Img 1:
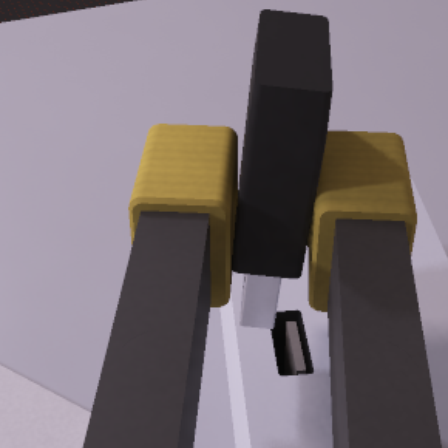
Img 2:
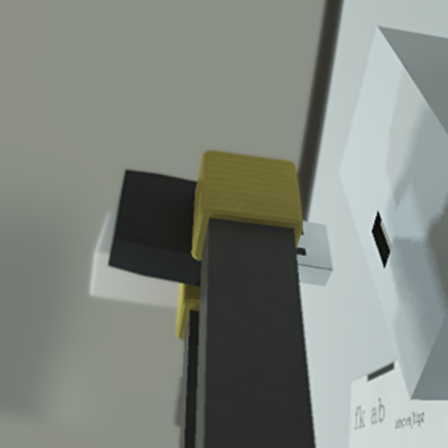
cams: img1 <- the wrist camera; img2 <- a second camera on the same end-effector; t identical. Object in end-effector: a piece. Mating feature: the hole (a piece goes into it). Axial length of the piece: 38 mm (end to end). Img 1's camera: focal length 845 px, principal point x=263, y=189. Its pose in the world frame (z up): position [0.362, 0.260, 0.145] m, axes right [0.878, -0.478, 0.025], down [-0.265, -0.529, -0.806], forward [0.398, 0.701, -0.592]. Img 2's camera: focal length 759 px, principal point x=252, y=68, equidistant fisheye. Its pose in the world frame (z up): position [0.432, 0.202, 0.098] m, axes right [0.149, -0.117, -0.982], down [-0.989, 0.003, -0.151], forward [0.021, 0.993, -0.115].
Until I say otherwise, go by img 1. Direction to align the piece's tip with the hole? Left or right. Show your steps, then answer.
Tip at x=258, y=296, hole at x=290, y=341
Gap along the axis ≈ 9.2 mm
Pushed straight in, it lands at x=256, y=343
Its miss has a component of 33.2 px left
Scale that way ≈ 6.99 px/mm
Offset = 33.2 / 6.99 = 4.7 mm
Final answer: Right

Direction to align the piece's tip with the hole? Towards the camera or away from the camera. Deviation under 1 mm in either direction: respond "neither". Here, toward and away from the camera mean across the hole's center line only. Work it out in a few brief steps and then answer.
Img 1: tip at x=258, y=296, hole at x=290, y=341
Img 2: tip at x=326, y=255, hole at x=381, y=238
Let g be the gap along the axis, d the offset away from img 1's camera, and s the offset to the right in img 1
s ≈ -4.8 mm
In img 1 it looks 5.7 mm out along the axis: 0.69 g + 0.72 d + 0.02 s = 5.7
In img 2 it looks 9.5 mm out along the axis: 0.95 g + 0.23 d - 0.2 s = 9.5
Solving: g = 9.2 mm, d = -0.7 mm
Final answer: neither

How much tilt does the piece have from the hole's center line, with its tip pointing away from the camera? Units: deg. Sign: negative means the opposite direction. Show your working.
If it were straight, the piece would be seen about 46° from end-on
It's seen about 46° from end-on
Its back end leans 46 - 46 = 0°
Final answer: 0

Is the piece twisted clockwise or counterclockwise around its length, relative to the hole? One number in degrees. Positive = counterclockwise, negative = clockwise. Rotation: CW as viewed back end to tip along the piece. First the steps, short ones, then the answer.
Across its tip, its midline runs from x=241, y=295 to x=274, y=298
Matched to the hole, that would run from x=241, y=296 to x=274, y=296
So it's rolled about 9° clockwise
Final answer: -9
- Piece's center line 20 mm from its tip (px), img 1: x=275, y=179
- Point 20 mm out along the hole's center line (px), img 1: x=296, y=233
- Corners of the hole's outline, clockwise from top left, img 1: x=267, y=312, x=300, y=309, x=314, y=373, x=278, y=376
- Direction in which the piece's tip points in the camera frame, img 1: [-0.11, 0.79, 0.60]
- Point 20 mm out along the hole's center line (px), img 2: x=272, y=226
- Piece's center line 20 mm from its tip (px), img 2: x=218, y=236
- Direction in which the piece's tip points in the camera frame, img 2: [0.96, 0.22, 0.16]
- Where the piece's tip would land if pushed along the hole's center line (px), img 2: x=374, y=260

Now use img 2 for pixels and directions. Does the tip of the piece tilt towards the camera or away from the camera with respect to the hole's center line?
Away

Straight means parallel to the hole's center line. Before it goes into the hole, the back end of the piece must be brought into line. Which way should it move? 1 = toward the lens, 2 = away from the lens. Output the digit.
2
